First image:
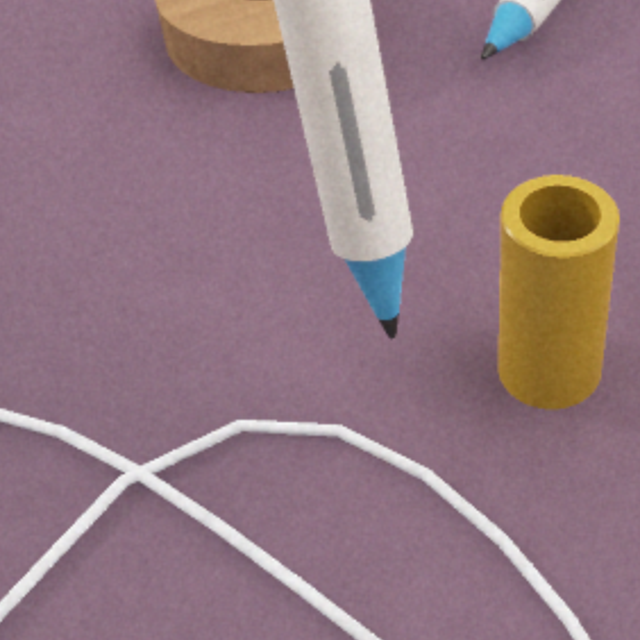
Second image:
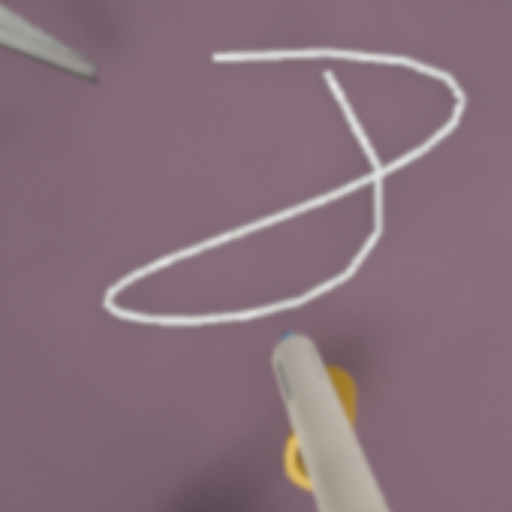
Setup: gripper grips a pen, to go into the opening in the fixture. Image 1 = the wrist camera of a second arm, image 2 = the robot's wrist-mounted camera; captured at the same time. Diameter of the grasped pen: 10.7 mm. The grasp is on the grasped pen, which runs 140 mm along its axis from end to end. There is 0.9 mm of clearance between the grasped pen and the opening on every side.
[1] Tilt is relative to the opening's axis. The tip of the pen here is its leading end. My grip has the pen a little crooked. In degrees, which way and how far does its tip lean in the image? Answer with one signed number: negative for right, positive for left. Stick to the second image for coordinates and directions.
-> 14°
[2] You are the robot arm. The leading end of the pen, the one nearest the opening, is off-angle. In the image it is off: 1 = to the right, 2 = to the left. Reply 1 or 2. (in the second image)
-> 2
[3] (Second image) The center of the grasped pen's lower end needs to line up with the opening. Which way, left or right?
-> right
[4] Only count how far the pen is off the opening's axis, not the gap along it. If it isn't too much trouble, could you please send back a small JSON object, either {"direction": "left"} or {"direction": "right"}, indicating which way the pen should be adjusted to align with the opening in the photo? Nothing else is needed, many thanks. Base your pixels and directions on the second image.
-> {"direction": "right"}
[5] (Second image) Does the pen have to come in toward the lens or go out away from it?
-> out
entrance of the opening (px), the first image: [560, 212]
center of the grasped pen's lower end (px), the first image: [392, 336]
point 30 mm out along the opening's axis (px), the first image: [571, 51]
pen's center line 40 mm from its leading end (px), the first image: [336, 69]
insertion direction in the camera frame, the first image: [-0.02, 0.70, 0.71]
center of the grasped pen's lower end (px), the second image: [285, 333]
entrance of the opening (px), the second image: [318, 457]
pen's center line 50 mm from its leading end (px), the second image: [318, 419]
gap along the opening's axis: 0 mm
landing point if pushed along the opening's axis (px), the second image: [285, 332]
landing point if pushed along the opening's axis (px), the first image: [392, 337]
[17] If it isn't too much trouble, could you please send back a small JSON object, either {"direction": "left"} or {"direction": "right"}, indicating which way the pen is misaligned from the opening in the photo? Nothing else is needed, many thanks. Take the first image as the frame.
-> {"direction": "left"}
